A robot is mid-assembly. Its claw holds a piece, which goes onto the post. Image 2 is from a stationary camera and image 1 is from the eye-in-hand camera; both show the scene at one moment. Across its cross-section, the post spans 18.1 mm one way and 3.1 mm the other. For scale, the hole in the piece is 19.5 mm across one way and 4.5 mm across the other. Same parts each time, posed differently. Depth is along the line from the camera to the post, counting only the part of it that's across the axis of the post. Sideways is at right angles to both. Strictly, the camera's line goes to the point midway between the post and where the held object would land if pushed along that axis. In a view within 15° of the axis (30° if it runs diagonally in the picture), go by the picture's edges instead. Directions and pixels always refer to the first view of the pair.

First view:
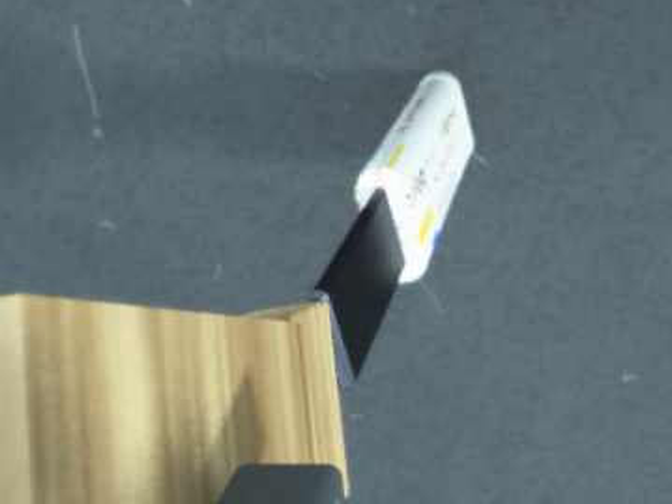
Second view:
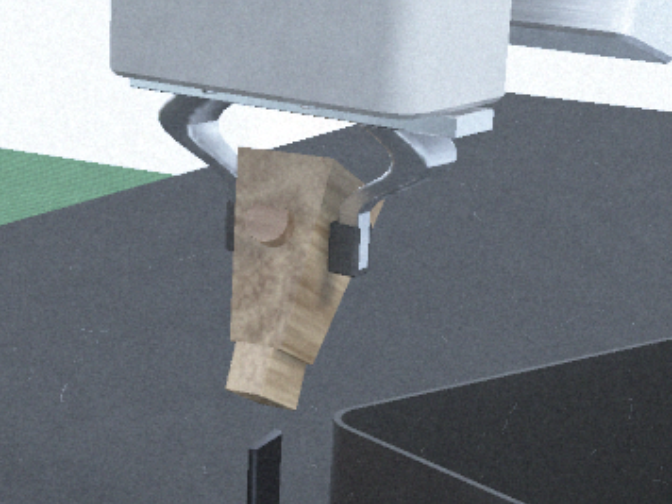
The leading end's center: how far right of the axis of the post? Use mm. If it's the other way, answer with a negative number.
-0.3
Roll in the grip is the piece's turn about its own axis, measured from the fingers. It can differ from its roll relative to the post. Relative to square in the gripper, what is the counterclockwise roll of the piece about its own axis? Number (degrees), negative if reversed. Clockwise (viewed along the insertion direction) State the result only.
10
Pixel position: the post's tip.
(331, 344)

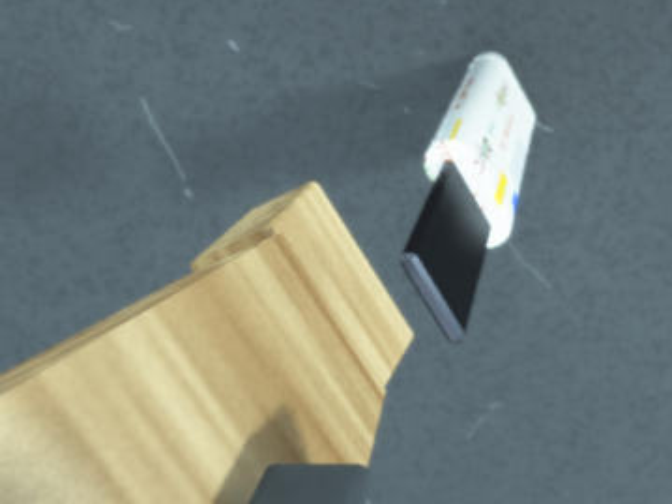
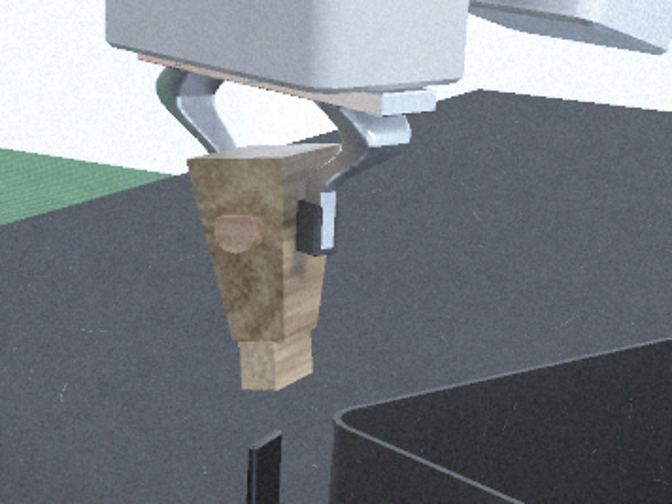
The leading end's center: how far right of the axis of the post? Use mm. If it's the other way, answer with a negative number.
-14.9
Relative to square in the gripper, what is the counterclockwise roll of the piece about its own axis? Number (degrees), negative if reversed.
28
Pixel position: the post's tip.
(431, 301)

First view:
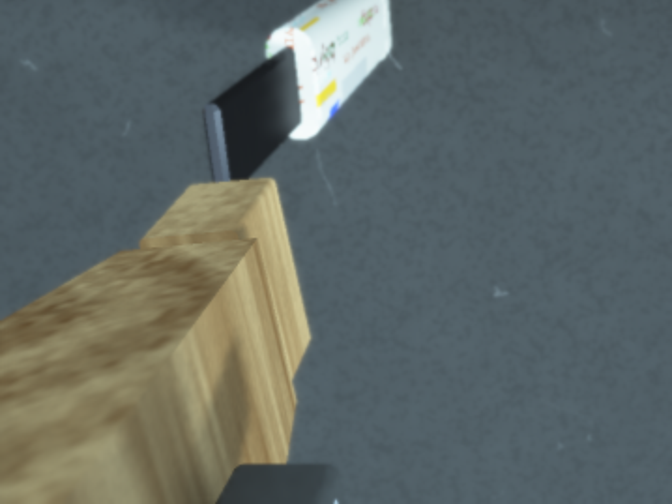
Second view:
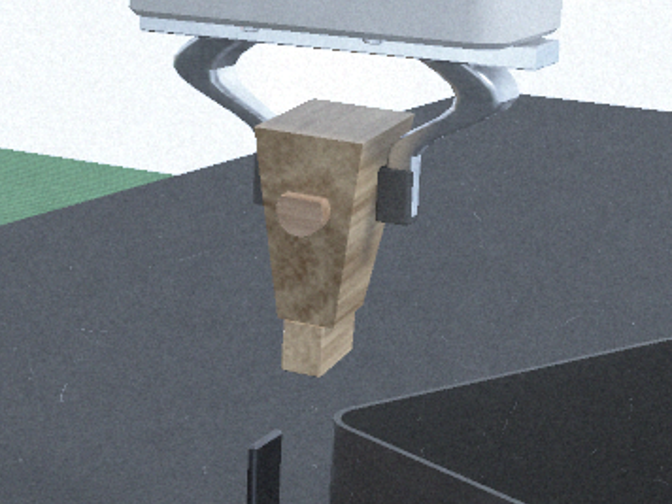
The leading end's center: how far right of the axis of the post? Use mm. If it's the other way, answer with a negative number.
15.5
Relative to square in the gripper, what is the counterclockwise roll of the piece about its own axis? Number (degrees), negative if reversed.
4
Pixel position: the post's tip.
(215, 154)
